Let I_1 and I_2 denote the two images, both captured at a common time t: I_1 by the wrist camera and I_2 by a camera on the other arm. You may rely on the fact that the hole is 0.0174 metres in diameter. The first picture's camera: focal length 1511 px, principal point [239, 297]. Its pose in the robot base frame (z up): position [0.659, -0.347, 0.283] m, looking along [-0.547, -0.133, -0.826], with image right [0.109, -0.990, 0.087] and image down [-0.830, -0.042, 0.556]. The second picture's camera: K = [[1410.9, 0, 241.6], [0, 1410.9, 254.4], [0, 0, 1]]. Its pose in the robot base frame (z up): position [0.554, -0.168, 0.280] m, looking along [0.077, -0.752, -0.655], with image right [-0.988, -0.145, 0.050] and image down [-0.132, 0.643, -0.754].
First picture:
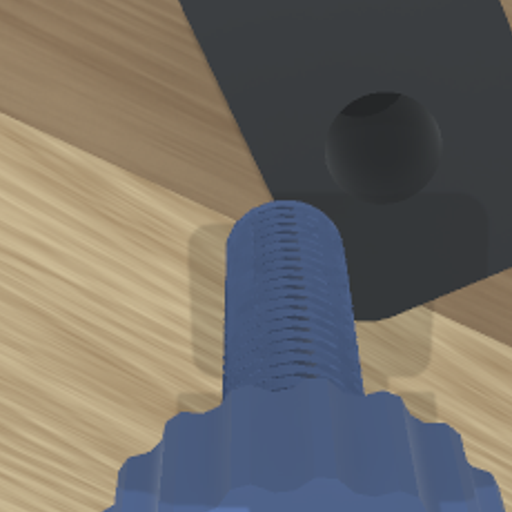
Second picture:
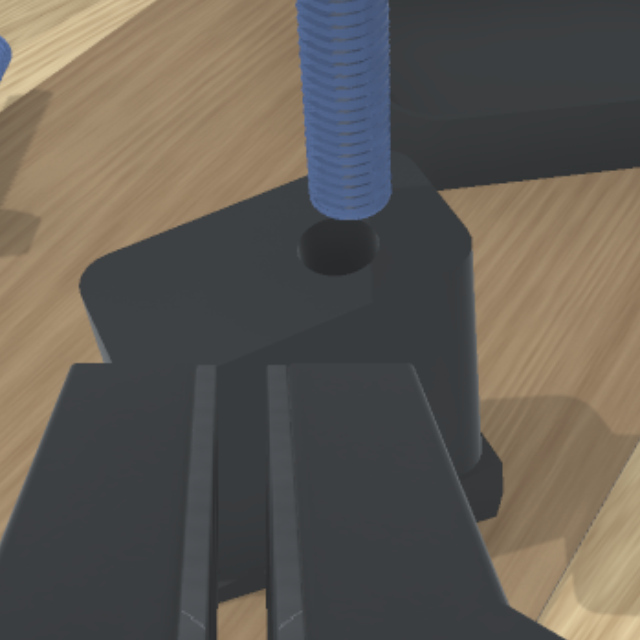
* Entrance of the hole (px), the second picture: [338, 245]
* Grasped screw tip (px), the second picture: [350, 193]
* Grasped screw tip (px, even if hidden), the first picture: [284, 252]

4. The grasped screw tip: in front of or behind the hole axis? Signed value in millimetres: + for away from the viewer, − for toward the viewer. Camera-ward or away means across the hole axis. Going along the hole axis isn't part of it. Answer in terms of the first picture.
2.0

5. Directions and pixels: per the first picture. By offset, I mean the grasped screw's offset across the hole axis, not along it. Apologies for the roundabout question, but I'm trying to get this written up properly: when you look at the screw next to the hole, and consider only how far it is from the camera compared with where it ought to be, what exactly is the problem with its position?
It's too far from the camera
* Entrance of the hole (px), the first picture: [383, 149]
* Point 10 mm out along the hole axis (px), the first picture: [389, 170]
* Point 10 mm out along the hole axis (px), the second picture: [333, 212]
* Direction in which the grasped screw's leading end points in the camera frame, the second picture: [0.08, 0.69, 0.71]
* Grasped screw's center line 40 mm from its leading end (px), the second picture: [342, 21]

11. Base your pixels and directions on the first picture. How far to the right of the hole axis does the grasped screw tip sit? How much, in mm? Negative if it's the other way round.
-16.1

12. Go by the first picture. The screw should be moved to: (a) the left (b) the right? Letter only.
b
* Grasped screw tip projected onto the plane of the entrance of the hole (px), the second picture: [363, 297]
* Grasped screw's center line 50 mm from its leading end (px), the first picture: [296, 457]
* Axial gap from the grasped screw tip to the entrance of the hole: 29.4 mm

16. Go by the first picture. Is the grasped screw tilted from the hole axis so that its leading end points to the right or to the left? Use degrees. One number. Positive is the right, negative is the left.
1
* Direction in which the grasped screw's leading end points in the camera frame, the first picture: [0.00, -0.45, 0.90]
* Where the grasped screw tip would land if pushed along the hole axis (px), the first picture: [279, 181]

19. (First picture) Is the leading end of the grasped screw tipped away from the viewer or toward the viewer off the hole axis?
Toward
